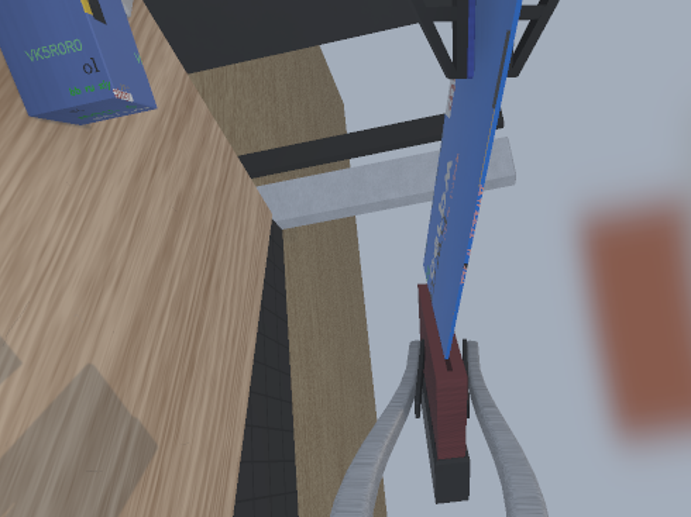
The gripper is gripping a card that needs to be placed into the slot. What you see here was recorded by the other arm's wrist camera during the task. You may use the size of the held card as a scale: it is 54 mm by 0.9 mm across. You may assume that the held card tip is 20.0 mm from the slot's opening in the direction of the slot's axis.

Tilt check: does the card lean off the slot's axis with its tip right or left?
Left
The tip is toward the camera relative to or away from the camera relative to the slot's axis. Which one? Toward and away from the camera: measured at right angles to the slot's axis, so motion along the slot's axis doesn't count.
Toward
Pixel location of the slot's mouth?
(438, 323)
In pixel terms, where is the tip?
(433, 305)
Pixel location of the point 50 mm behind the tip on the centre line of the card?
(464, 122)
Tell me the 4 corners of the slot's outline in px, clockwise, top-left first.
(428, 288), (432, 288), (452, 369), (447, 370)
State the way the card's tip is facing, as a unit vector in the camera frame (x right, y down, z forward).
[-0.15, 0.82, 0.55]
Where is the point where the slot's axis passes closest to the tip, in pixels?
(437, 273)
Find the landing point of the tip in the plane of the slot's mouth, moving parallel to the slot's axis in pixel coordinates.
(434, 358)
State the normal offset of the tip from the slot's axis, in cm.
2.08 cm
